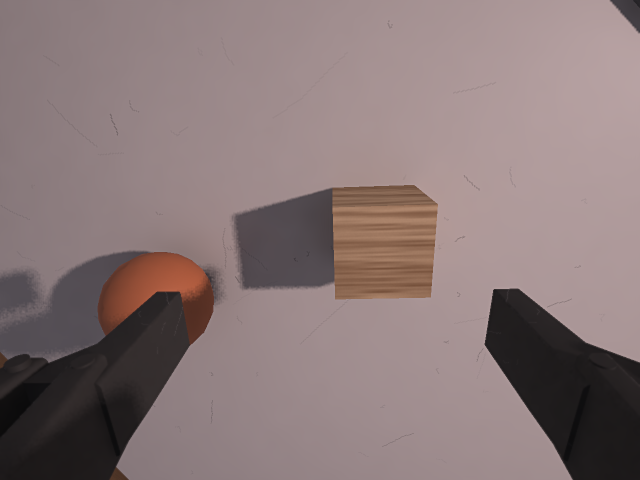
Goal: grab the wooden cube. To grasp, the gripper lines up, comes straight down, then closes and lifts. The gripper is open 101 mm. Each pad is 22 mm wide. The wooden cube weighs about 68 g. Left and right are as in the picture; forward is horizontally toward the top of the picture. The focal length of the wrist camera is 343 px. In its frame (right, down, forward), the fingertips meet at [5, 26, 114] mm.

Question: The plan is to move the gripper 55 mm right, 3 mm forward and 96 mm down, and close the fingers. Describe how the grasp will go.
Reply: A finger hits the wooden cube on the way in.

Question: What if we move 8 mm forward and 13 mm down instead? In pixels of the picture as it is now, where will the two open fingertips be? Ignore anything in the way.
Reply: [196, 281] and [476, 278]

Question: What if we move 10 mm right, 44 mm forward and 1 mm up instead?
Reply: [196, 194] and [550, 187]
